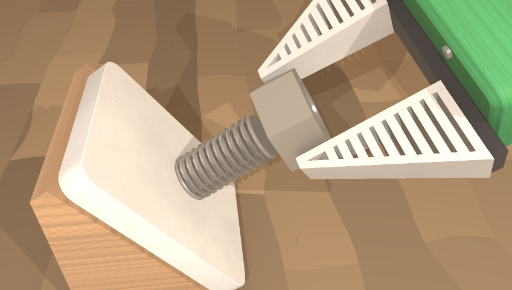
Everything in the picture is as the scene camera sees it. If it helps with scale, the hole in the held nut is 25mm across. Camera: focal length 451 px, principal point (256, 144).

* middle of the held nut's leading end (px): (272, 128)
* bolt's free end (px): (263, 135)
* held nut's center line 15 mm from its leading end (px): (302, 113)
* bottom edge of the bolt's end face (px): (275, 155)
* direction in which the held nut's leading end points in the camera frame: [-0.87, 0.44, 0.22]
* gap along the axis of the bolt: 5.5 mm
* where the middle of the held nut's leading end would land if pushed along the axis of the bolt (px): (262, 134)
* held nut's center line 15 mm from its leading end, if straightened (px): (301, 111)

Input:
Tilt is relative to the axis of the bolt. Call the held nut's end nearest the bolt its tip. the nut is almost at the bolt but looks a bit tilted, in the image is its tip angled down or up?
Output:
its tip is angled up.

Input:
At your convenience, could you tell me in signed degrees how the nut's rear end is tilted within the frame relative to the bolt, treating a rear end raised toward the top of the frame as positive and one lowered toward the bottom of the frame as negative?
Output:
-4°

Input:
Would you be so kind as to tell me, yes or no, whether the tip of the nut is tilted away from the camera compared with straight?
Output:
No
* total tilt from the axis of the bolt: 6 degrees
